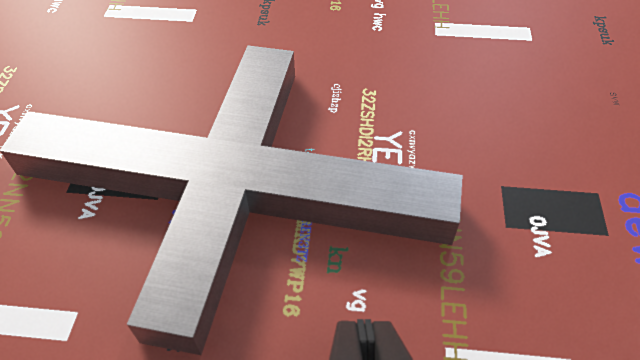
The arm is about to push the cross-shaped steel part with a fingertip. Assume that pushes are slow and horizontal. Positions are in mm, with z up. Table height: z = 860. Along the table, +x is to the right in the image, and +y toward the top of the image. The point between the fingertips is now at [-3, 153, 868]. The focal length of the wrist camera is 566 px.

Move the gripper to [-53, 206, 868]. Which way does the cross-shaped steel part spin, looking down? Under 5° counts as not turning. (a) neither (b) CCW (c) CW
c

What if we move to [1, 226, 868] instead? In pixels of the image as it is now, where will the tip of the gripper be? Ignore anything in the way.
[364, 140]
